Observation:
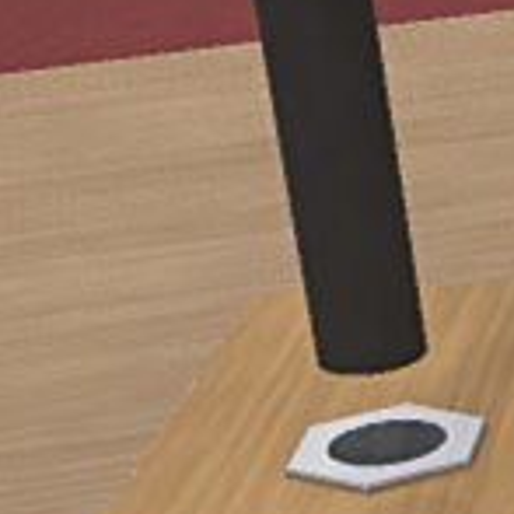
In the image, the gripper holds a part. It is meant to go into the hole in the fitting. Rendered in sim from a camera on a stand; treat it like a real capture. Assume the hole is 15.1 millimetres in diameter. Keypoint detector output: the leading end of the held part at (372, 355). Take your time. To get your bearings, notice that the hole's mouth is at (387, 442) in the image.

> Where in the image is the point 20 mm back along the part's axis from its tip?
(347, 200)

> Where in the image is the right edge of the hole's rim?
(447, 433)

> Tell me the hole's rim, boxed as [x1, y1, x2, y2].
[326, 419, 447, 466]

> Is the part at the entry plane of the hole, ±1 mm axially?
no

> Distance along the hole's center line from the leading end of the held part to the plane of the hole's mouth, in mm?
11.7 mm

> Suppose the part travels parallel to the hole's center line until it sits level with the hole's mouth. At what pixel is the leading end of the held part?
(387, 442)
